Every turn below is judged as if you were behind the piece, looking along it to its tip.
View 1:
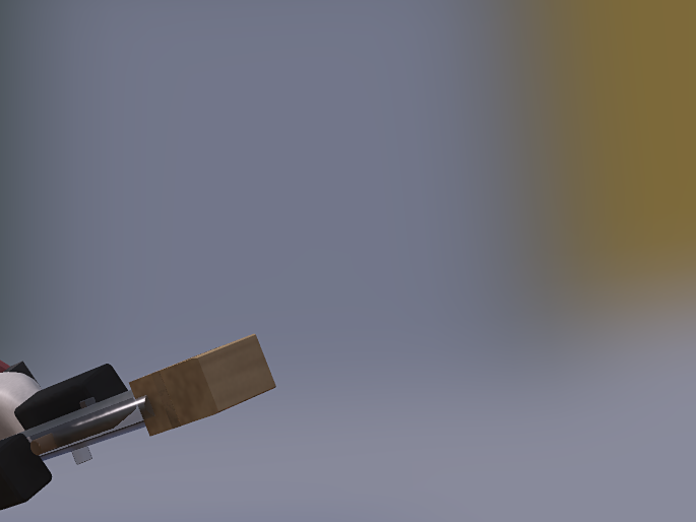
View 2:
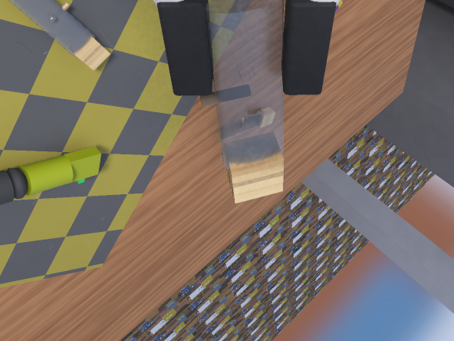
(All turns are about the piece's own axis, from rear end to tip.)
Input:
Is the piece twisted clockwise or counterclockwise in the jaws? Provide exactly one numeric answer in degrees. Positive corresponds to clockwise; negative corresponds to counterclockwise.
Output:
-15
